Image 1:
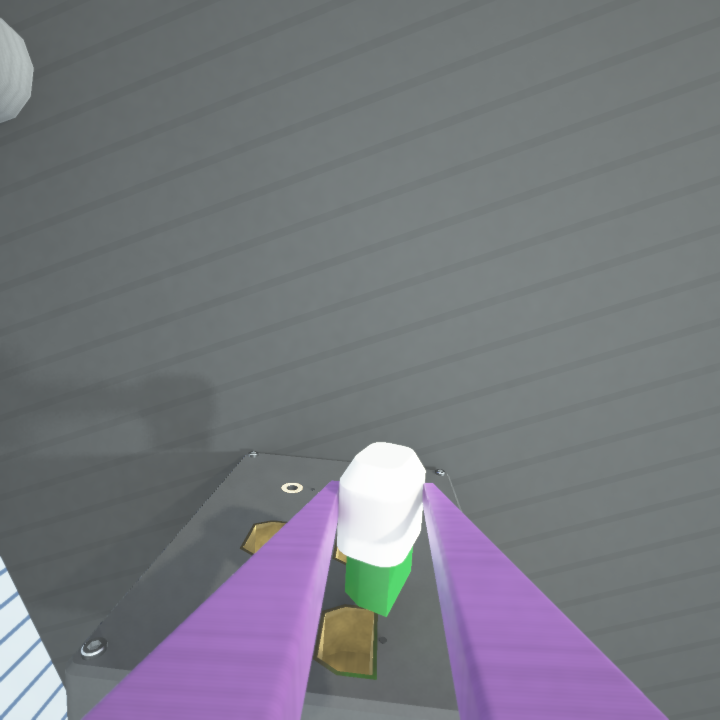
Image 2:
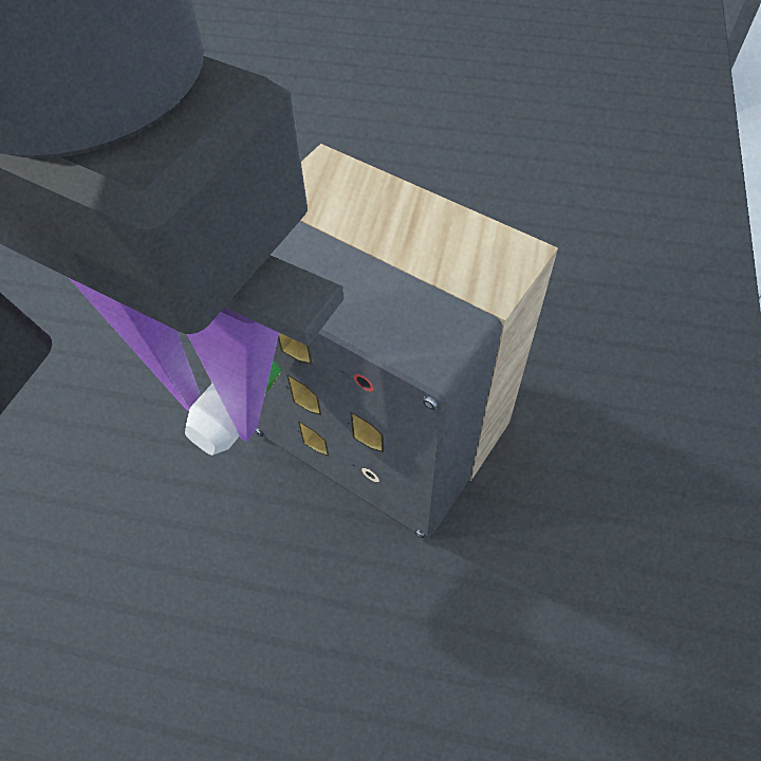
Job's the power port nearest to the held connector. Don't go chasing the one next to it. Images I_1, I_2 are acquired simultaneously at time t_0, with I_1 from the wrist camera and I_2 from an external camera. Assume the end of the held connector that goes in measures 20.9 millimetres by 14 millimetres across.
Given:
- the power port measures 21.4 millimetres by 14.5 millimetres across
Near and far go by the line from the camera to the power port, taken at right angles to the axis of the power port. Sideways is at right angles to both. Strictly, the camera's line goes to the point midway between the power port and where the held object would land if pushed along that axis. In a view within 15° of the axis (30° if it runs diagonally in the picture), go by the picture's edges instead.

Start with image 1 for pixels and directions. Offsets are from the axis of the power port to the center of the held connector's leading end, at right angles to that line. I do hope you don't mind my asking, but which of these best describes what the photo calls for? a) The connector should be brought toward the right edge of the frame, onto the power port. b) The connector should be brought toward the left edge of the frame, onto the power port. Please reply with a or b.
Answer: b
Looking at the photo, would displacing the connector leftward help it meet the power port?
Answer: Yes
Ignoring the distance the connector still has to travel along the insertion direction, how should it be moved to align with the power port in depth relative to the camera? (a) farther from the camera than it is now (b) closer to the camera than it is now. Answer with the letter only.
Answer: b
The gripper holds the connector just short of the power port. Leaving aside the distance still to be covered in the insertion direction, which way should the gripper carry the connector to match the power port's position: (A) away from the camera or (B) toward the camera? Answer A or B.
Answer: B
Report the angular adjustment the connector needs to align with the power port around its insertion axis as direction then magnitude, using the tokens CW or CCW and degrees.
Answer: CCW 21.8
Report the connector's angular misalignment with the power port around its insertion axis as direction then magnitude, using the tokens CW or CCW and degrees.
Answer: CW 21.8
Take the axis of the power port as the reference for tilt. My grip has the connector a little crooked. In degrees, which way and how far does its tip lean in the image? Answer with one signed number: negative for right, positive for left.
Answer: -1.6°
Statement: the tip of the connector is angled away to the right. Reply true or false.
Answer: true
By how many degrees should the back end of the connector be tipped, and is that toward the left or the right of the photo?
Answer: 1.6°, toward the right.
